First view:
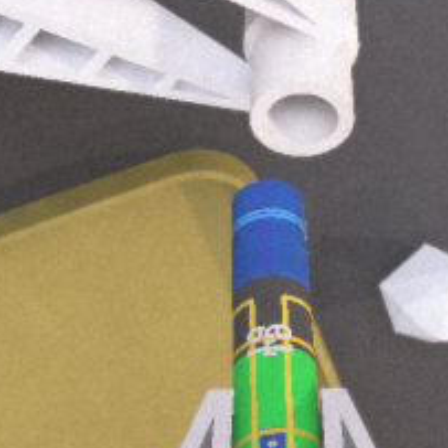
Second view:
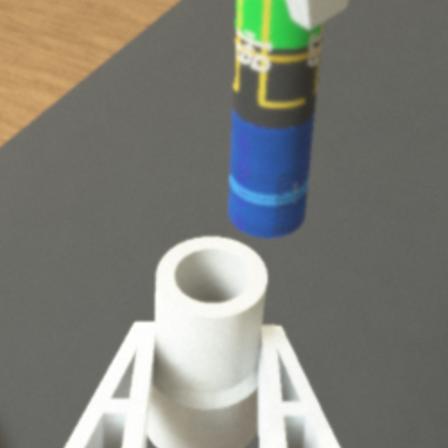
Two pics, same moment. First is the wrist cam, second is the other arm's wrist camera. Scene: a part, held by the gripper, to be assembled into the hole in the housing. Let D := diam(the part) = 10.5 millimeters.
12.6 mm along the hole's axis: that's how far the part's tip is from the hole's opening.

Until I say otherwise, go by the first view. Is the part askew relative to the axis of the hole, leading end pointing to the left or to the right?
left
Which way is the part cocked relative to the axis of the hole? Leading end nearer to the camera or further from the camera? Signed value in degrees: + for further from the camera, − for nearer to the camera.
0
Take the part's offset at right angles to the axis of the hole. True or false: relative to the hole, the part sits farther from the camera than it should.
True
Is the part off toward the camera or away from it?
away
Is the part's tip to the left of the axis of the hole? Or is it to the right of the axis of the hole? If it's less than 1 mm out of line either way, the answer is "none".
left
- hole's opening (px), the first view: (302, 119)
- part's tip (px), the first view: (267, 202)
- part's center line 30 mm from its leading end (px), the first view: (274, 378)
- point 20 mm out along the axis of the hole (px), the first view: (303, 219)
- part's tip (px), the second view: (266, 214)
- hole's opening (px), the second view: (212, 275)
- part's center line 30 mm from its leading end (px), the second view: (279, 18)
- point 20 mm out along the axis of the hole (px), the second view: (220, 164)
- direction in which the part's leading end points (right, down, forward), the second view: [-0.07, 0.87, 0.48]
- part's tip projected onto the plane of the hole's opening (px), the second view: (259, 282)
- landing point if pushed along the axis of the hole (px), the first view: (268, 141)
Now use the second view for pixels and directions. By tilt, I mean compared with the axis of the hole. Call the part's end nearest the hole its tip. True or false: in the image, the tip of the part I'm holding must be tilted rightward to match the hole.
False
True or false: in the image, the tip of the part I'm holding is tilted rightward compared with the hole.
True
